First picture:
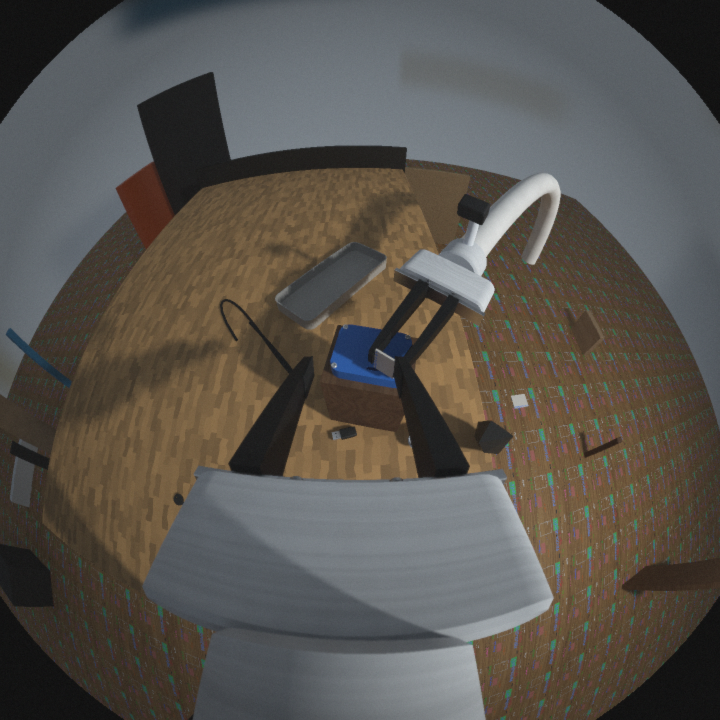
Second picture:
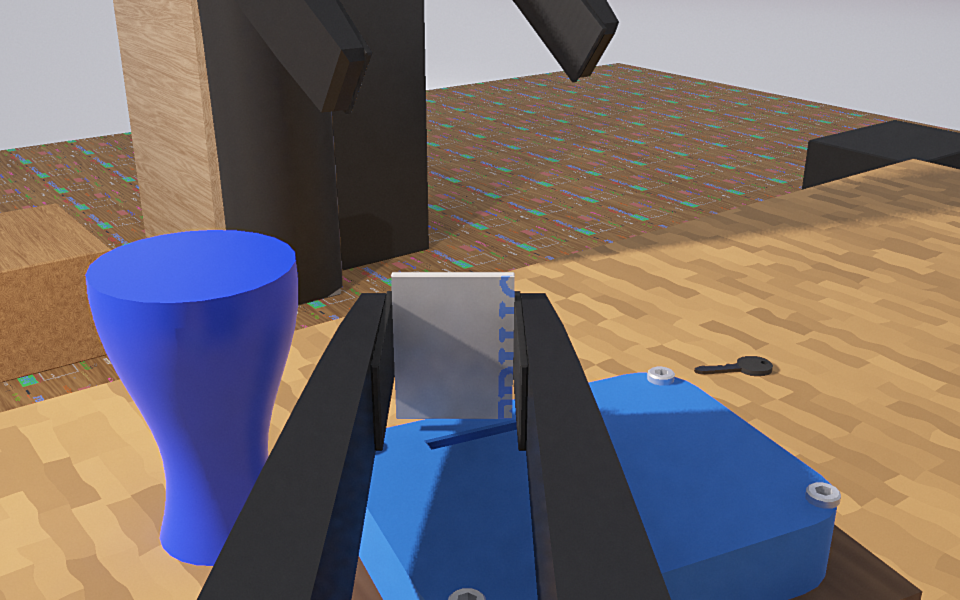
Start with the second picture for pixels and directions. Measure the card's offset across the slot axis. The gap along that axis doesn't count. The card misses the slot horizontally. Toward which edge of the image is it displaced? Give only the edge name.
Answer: left
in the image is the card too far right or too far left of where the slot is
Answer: too far left
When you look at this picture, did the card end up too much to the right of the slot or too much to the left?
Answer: left
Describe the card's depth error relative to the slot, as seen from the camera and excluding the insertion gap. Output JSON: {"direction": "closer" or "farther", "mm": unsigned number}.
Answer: {"direction": "farther", "mm": 1}
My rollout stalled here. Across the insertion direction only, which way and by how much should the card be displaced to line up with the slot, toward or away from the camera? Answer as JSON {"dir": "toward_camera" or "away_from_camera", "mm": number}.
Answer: {"dir": "toward_camera", "mm": 1}
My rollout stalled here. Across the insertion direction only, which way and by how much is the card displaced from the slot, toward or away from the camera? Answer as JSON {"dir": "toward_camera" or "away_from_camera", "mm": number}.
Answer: {"dir": "away_from_camera", "mm": 1}
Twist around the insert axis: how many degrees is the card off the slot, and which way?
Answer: 25°, clockwise
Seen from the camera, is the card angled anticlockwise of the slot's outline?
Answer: No
